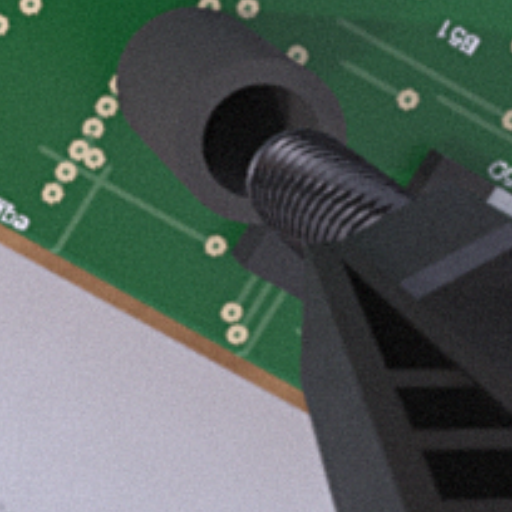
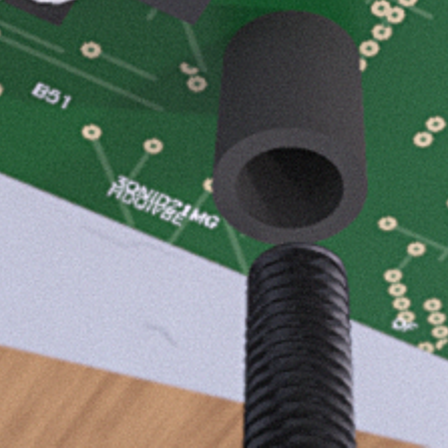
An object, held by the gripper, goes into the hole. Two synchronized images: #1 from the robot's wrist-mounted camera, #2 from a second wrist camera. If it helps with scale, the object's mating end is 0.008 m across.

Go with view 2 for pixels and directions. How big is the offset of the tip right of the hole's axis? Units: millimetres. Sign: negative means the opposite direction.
+0.7
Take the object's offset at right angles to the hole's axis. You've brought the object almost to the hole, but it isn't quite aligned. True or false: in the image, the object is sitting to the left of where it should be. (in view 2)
False
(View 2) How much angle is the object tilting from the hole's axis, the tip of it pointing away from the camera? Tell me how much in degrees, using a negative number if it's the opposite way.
-1
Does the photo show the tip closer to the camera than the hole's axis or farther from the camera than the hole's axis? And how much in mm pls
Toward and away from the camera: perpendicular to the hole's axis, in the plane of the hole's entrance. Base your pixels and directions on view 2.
0.3 mm farther
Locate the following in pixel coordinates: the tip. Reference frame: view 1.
(299, 180)
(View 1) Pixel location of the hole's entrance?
(261, 141)
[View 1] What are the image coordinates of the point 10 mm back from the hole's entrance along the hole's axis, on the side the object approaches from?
(313, 186)
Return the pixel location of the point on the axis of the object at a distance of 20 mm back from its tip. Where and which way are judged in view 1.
(426, 287)
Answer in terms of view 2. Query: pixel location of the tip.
(297, 275)
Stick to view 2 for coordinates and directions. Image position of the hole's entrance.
(289, 188)
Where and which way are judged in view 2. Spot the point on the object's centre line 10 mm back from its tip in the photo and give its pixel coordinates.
(298, 382)
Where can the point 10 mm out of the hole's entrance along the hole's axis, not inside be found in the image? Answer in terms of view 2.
(288, 278)
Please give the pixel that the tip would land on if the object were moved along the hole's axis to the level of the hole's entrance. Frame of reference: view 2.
(298, 191)
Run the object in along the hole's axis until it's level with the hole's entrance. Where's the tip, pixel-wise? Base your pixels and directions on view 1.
(252, 138)
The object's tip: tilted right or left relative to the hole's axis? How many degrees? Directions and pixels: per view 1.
1° right
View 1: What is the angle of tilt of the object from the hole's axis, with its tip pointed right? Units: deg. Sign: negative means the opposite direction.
+1
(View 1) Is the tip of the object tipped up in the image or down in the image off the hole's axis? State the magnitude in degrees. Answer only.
1° down
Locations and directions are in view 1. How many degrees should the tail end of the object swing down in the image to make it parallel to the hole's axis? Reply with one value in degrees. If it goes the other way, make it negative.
+1
